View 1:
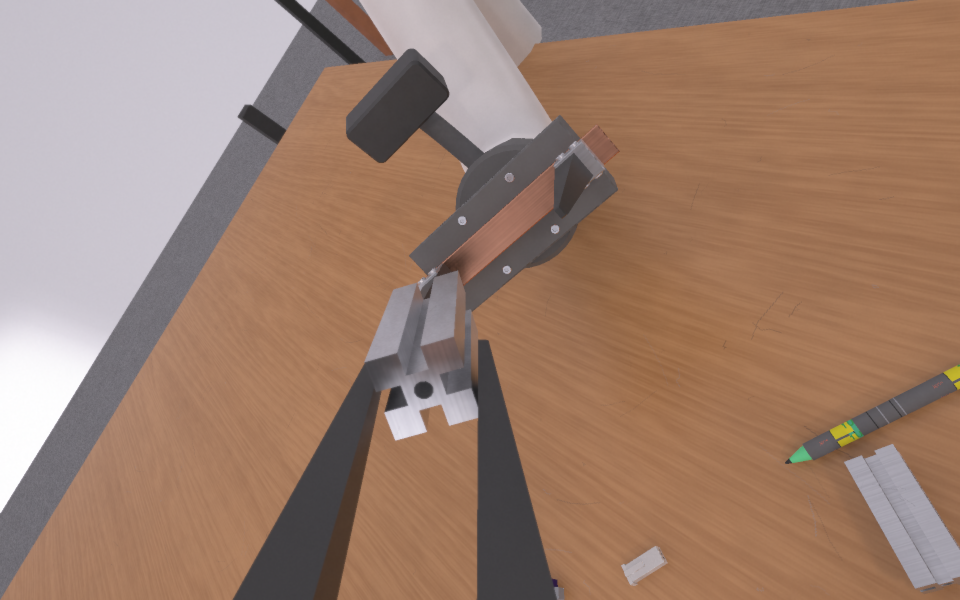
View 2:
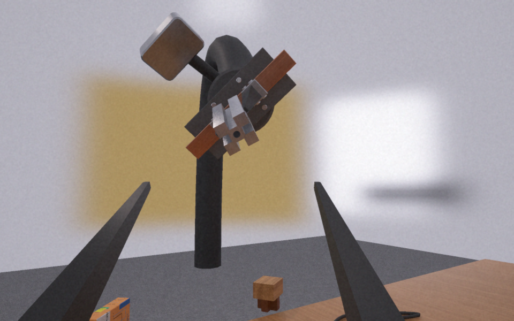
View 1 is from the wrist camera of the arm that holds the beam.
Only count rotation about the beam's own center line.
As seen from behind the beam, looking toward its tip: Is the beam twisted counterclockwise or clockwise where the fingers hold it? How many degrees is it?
counterclockwise, 17°
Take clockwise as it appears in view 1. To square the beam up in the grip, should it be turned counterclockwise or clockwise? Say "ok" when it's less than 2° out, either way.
clockwise
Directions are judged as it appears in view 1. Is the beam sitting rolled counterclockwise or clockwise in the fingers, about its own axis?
counterclockwise
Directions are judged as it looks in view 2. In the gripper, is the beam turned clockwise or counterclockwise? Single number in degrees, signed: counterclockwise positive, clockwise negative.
-17
